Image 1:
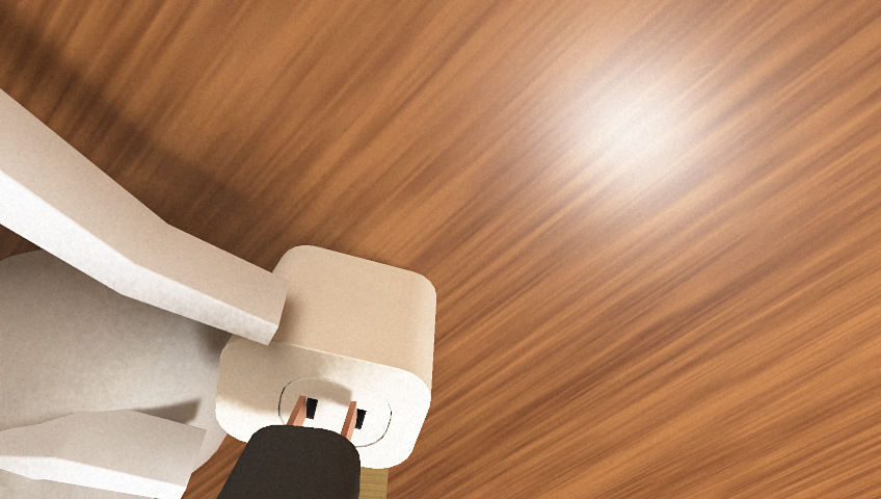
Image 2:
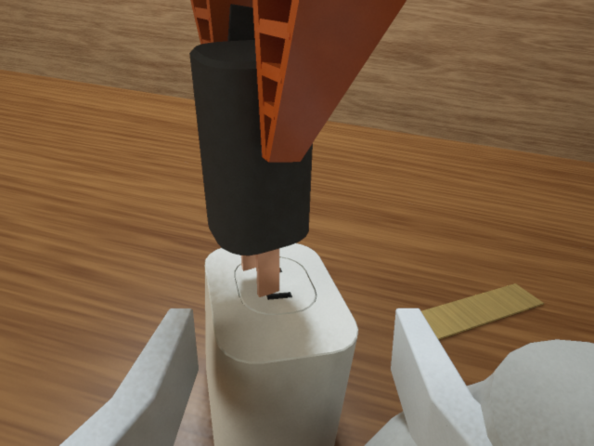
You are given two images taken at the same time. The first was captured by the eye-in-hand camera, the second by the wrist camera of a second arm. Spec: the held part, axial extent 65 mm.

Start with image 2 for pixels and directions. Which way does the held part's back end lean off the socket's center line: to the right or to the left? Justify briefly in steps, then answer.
Tip at x=260, y=280
50 mm back along its center line: x=254, y=115
If it were straight, that would be at x=270, y=111
The difference has a component of 15.3 px to the left
At about 4.24 px/mm, that's 15.3 / 4.24 = 3.6 mm
Its back end leans asin(3.6 / 50) = 4° that way, so its tip points to the right
Final answer: left
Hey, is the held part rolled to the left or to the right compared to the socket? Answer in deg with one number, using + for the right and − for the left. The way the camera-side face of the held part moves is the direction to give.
11
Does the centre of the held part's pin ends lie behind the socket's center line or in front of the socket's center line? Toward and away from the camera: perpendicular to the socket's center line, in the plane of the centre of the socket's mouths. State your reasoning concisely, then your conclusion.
Image 2: tip at x=260, y=280, socket at x=274, y=282
Image 1: tip at x=328, y=407, socket at x=334, y=414
Let g be the gap along the axis, d the offset away from image 2's camera, and s the offset to the right in image 2
s ≈ -4.4 mm
In image 2 it looks 0.4 mm out along the axis: 0.8 g + 0.6 d + 0.01 s = 0.4
In image 1 it looks -1.8 mm across the axis (right is positive): 0.97 d - 0.24 s = -1.8
Solving: g = 2.8 mm, d = -2.9 mm
Final answer: in front
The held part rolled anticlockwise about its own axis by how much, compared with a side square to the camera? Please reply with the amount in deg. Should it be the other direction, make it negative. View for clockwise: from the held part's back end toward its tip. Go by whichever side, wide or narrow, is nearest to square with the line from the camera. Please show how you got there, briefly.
Across its tip, its midline runs from x=250, y=283 to x=269, y=277
Square to the camera, that would run from x=249, y=280 to x=270, y=279
So it's rolled about 21° anticlockwise
Final answer: 21
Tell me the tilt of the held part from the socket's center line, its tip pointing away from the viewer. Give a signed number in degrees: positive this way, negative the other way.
4
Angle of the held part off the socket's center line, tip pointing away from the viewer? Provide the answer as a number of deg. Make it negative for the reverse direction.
4
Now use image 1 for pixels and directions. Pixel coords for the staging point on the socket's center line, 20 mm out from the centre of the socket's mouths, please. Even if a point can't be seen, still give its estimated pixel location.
x=315, y=484
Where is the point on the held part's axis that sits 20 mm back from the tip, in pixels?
x=303, y=473
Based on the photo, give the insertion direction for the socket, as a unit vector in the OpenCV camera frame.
[0.02, -0.48, 0.88]
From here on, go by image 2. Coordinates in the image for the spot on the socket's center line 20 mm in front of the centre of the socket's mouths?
x=279, y=225
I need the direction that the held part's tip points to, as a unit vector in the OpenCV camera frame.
[-0.02, 0.84, 0.53]
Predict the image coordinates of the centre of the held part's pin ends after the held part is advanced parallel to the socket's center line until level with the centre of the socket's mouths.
x=259, y=287
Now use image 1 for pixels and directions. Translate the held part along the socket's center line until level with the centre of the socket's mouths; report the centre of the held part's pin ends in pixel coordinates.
x=331, y=399
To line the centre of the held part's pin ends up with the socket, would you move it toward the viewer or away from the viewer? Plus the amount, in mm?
away, 5.0 mm
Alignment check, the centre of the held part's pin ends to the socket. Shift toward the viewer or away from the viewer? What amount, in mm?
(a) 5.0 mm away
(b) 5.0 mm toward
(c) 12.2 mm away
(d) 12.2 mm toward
a
